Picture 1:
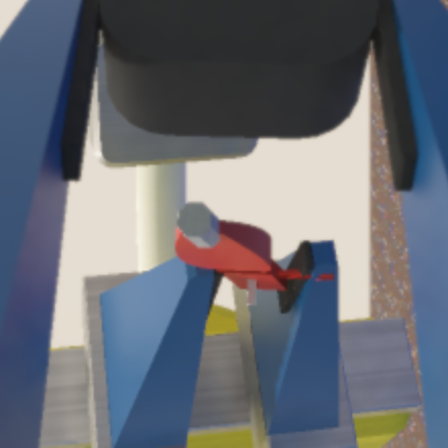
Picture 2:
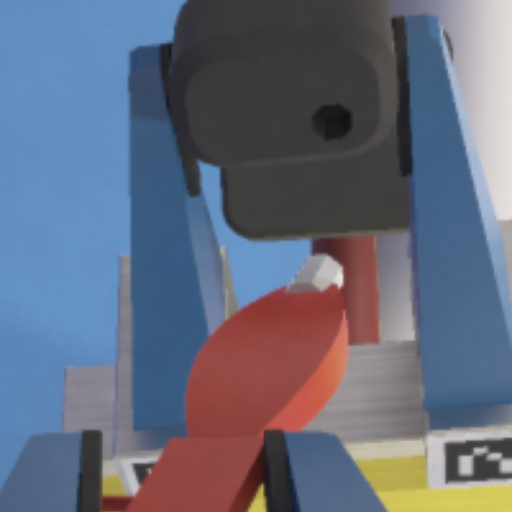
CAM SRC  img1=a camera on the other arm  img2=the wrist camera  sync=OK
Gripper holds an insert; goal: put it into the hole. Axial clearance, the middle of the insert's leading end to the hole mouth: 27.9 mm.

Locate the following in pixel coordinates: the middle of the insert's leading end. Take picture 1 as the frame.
[194, 219]
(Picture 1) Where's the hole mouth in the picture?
[180, 93]
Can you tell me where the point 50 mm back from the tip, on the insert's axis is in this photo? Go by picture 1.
[257, 275]
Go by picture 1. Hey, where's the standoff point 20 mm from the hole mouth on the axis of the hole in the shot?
[180, 181]
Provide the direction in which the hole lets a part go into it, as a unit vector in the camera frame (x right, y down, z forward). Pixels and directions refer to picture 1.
[0.02, -0.59, -0.80]
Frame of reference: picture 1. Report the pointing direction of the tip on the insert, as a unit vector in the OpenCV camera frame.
[-0.19, -0.37, -0.91]
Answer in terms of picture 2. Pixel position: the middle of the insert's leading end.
[321, 274]
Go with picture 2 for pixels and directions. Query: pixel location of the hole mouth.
[332, 122]
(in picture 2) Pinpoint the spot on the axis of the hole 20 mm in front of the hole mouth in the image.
[336, 220]
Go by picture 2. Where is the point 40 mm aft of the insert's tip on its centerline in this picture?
[215, 461]
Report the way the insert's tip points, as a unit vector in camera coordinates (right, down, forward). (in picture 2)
[0.31, -0.43, 0.85]
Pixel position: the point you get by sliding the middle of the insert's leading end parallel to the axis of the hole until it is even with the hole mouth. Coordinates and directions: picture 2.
[317, 131]
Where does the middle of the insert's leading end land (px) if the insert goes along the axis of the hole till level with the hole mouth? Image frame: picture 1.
[197, 102]
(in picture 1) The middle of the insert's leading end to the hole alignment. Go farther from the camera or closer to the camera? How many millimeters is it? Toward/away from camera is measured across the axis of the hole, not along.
farther, 1.0 mm
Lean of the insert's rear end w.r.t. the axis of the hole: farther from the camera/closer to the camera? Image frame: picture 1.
farther
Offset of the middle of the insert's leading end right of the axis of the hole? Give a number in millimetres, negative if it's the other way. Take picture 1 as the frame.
1.7
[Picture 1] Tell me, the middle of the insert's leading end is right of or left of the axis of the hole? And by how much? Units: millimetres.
right, 1.7 mm
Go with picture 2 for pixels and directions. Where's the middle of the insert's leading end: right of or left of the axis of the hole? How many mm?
left, 1.7 mm
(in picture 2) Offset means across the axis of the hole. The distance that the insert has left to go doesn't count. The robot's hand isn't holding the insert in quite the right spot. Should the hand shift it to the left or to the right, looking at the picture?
It should shift it to the right.
